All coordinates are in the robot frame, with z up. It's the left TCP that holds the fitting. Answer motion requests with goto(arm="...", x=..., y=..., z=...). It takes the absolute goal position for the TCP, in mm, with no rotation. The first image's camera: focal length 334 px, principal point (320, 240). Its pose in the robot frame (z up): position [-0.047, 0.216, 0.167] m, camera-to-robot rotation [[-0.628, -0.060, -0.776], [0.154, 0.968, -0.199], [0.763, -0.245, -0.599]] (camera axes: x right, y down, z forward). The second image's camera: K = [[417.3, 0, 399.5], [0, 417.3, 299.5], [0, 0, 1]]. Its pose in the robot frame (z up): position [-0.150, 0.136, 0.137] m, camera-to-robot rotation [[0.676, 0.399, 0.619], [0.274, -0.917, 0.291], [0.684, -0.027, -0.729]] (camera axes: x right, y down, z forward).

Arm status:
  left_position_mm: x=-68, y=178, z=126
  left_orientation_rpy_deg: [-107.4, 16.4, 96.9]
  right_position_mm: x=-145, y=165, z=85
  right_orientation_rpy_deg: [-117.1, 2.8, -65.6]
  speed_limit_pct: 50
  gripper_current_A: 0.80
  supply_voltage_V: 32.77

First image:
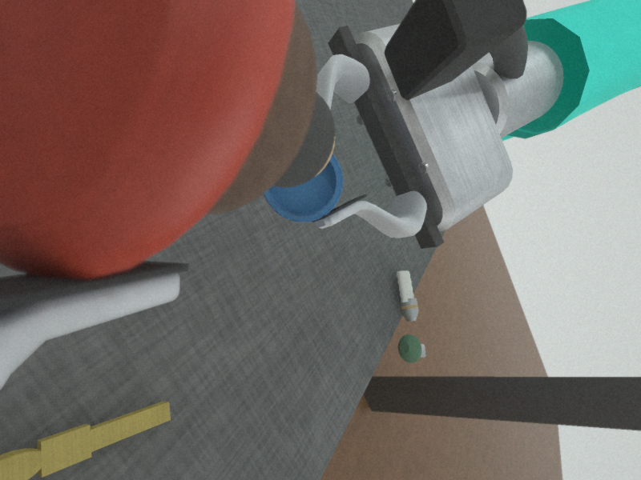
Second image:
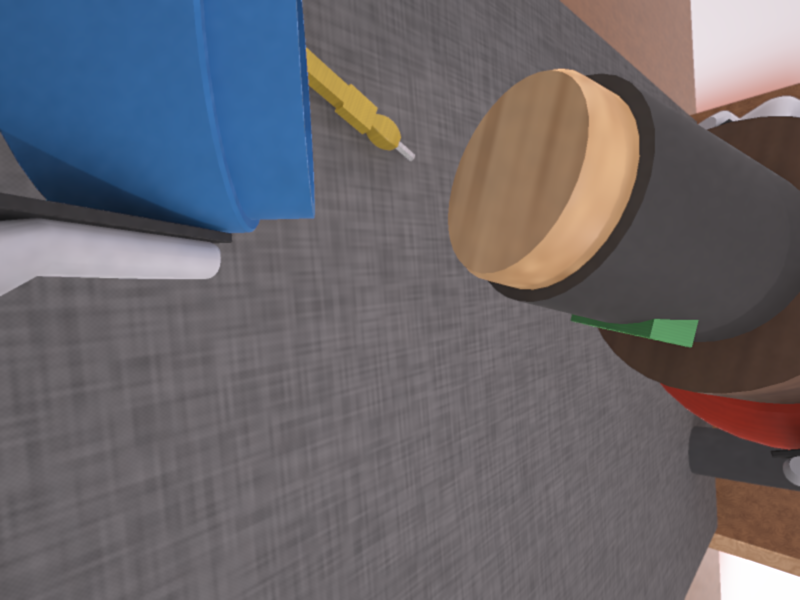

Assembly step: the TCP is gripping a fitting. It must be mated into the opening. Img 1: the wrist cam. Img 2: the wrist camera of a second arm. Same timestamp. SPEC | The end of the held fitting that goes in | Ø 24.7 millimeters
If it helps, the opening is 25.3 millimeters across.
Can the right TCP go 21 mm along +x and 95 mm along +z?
goto(arm="right", x=-124, y=165, z=180)
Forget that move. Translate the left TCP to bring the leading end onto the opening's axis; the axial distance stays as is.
goto(arm="left", x=-71, y=189, z=122)
